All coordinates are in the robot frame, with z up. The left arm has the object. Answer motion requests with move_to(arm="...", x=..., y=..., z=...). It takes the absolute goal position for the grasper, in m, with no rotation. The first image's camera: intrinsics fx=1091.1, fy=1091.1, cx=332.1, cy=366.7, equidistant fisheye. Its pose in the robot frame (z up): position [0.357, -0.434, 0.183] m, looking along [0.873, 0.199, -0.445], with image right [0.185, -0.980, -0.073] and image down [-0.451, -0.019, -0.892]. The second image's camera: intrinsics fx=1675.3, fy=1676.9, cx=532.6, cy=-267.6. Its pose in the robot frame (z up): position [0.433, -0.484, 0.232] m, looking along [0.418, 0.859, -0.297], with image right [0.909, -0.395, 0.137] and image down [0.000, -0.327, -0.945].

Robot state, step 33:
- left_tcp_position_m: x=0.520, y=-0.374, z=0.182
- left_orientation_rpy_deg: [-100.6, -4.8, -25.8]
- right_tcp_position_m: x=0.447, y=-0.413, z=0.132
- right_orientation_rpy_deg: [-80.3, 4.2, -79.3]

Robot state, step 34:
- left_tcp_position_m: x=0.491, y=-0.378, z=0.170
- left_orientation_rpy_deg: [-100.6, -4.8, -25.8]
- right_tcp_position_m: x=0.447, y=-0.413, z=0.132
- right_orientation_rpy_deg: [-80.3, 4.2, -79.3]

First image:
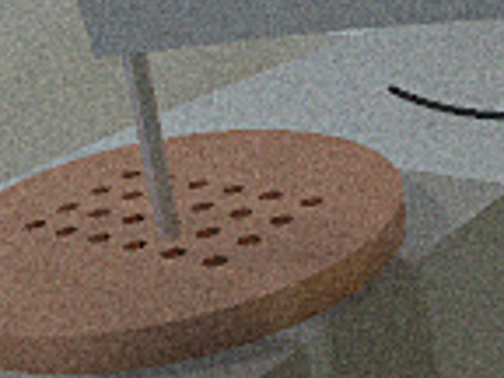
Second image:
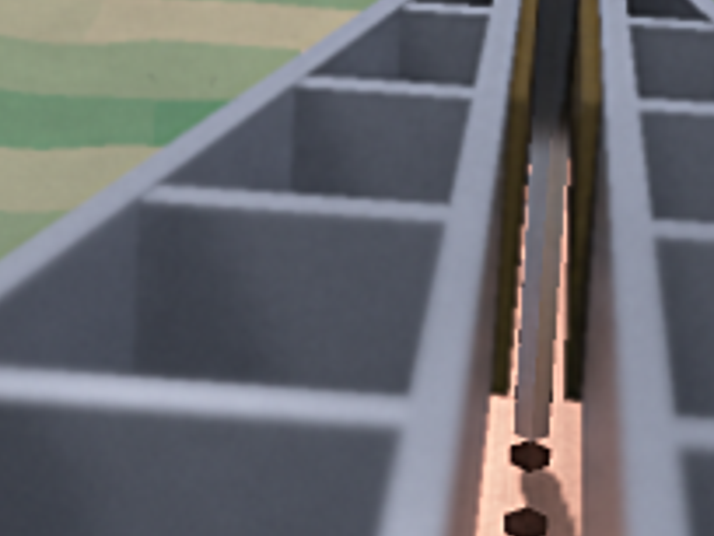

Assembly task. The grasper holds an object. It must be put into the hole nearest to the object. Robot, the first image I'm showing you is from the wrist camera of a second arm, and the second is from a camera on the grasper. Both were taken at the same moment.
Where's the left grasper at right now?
x=0.491, y=-0.378, z=0.170
